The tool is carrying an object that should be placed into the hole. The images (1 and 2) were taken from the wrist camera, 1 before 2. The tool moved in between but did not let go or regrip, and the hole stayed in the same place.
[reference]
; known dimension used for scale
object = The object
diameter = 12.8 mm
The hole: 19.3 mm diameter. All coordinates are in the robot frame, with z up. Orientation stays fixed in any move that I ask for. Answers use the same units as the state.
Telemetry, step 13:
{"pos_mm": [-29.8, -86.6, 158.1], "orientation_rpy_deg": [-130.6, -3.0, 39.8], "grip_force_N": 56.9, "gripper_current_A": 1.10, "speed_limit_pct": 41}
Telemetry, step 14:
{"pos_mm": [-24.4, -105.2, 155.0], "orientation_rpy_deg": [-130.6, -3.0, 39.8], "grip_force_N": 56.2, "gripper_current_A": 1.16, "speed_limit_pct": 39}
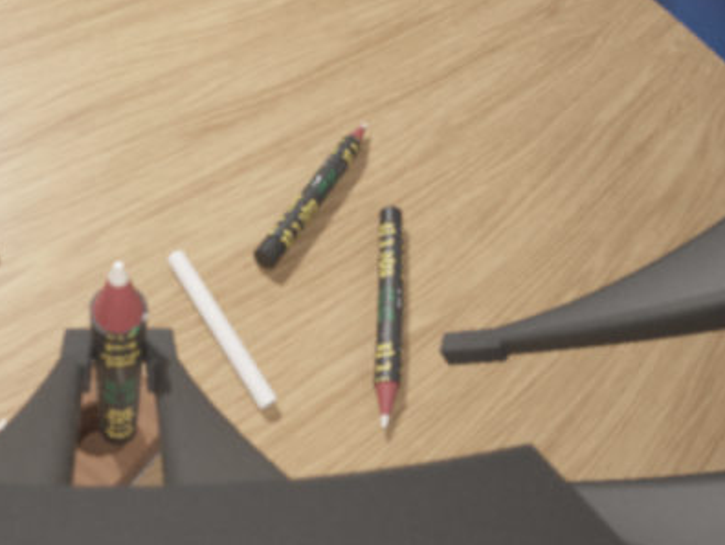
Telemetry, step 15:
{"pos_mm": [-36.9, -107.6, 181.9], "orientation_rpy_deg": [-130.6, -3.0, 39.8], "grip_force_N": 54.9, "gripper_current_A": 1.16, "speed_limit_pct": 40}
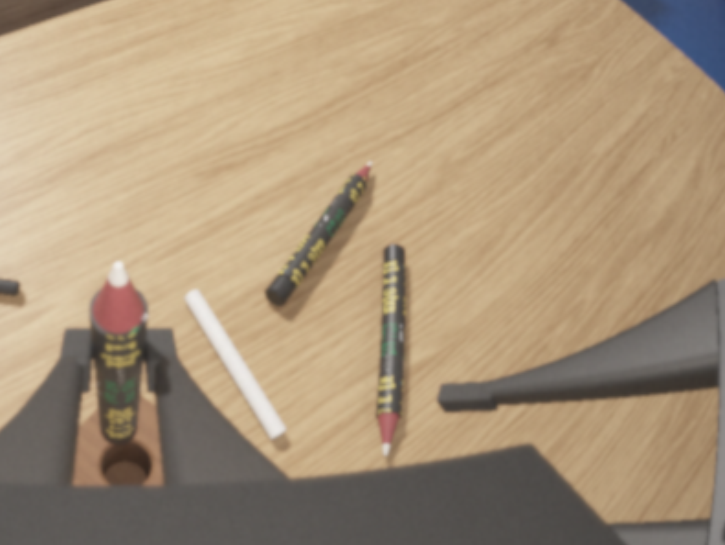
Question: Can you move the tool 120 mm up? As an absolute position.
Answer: [-36.9, -107.6, 301.9]

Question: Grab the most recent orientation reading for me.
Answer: [-130.6, -3.0, 39.8]
